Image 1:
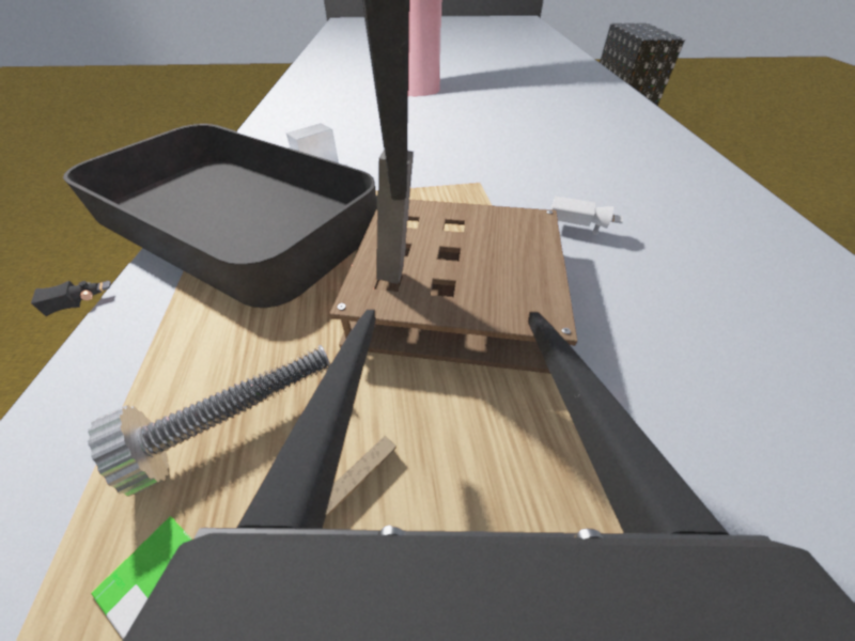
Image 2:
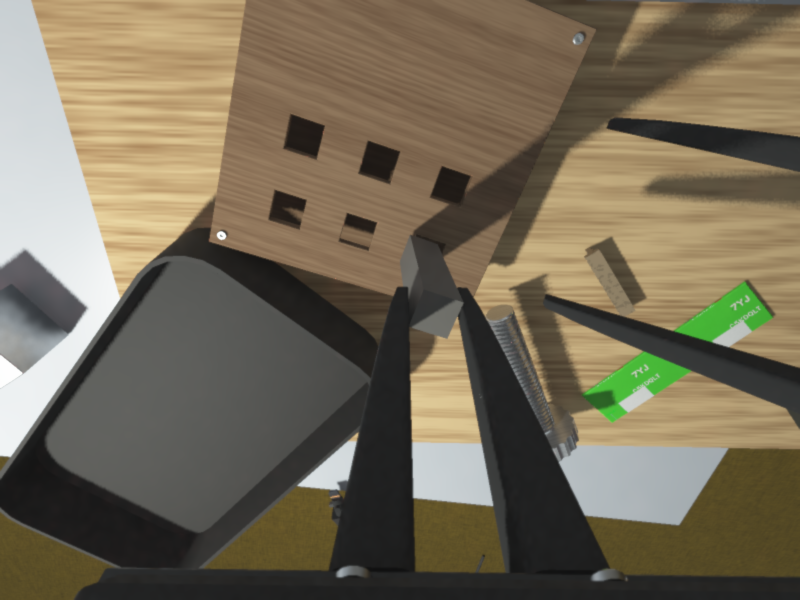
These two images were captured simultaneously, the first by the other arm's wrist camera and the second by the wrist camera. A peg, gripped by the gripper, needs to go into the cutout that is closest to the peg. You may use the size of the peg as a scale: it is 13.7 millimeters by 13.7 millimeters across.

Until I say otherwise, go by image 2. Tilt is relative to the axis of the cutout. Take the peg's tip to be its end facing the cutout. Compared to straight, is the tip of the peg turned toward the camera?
No
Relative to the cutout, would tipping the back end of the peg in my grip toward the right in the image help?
No
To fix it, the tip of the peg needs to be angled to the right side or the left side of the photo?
It needs to be angled to the right side.
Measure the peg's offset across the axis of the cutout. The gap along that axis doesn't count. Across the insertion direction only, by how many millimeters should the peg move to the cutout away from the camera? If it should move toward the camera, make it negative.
+1.8 mm
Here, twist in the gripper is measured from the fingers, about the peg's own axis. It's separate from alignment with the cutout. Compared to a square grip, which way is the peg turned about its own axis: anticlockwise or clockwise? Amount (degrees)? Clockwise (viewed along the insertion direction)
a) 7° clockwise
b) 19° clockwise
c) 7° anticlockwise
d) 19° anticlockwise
b
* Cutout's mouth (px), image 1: [388, 282]
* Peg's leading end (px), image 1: [389, 274]
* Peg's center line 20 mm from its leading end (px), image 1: [391, 248]
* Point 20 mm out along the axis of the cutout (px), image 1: [385, 255]
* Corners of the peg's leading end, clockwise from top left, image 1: [381, 264], [403, 269], [398, 284], [375, 279]
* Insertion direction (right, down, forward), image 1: [0.00, 0.67, 0.74]
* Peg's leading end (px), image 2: [418, 252]
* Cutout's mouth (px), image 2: [425, 253]
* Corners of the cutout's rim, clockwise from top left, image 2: [416, 235], [445, 244], [434, 271], [406, 262]
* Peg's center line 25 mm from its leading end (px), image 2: [423, 269]
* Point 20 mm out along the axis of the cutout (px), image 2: [427, 270]
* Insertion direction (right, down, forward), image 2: [0.01, -0.47, 0.88]
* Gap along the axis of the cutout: 3.0 mm
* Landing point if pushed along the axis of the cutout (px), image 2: [418, 250]
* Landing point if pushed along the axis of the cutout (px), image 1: [390, 277]
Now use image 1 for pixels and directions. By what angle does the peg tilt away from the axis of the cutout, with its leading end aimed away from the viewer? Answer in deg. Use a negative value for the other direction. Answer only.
+2
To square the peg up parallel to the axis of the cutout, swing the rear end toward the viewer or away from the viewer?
Away
